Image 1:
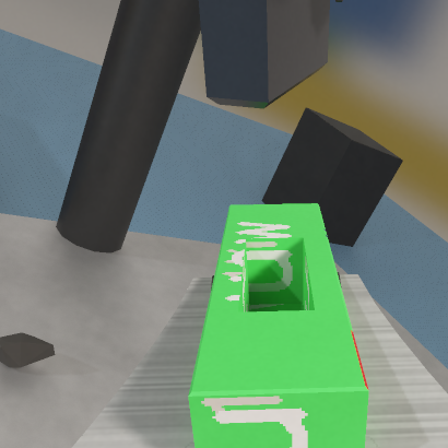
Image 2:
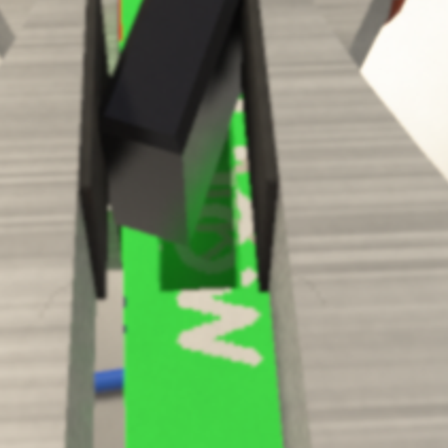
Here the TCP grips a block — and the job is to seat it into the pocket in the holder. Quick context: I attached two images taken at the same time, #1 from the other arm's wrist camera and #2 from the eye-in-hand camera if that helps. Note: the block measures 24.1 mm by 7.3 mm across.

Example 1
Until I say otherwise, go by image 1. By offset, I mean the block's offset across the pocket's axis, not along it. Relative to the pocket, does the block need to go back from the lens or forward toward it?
Forward toward the lens, 0.8 mm.

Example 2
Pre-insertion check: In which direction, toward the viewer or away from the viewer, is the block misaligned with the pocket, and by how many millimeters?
Away from the viewer, 0.8 mm

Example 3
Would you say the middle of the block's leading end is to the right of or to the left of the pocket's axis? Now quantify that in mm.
0.5 mm right

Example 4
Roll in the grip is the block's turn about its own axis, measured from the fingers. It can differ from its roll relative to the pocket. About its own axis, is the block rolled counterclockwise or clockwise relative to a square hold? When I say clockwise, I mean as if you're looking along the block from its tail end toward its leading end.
clockwise

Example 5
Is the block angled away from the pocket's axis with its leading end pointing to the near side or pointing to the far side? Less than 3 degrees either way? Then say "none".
far side

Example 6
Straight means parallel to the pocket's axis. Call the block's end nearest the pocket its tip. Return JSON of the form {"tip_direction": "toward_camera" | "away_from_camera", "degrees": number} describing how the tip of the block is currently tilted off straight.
{"tip_direction": "away_from_camera", "degrees": 6.5}

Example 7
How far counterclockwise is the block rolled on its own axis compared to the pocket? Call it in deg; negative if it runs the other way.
-20.3
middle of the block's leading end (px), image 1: (274, 85)
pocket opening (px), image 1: (275, 269)
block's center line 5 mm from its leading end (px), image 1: (274, 41)
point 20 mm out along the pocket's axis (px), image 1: (271, 127)
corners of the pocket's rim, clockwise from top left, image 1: (245, 238), (303, 237), (314, 310), (237, 312)
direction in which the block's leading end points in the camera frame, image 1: [-0.01, 0.81, 0.59]
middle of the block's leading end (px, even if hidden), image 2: (192, 126)
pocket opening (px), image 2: (196, 179)
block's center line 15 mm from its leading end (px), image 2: (189, 56)
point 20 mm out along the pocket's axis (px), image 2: (196, 132)
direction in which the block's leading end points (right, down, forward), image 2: [0.00, 0.45, 0.89]
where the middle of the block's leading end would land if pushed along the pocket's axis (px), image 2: (192, 185)
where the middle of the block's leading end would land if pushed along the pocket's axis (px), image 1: (278, 267)

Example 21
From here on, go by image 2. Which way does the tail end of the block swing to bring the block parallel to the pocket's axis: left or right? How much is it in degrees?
0.9 degrees right

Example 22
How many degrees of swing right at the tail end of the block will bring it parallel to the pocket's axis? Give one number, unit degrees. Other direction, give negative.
0.9
